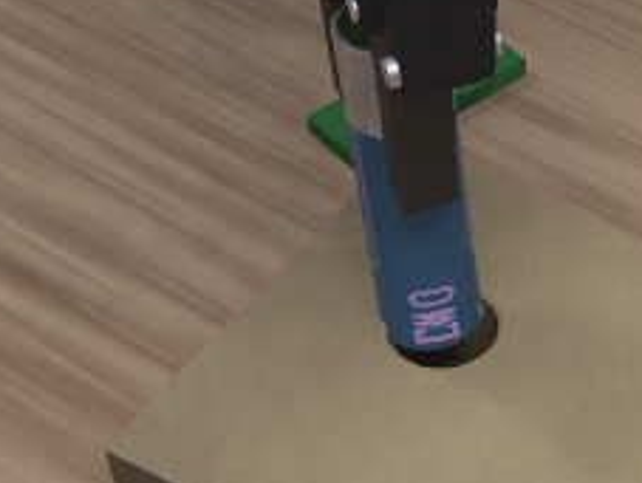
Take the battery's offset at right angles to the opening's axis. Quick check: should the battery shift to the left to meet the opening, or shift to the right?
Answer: It should shift to the right.
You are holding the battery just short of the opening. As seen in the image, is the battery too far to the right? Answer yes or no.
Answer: No
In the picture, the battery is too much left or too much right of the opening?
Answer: Too much left
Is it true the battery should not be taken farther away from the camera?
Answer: Yes
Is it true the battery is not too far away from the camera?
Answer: No
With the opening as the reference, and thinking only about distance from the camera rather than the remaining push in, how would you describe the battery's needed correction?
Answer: Closer to the camera
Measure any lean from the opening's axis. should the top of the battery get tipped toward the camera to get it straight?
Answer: yes
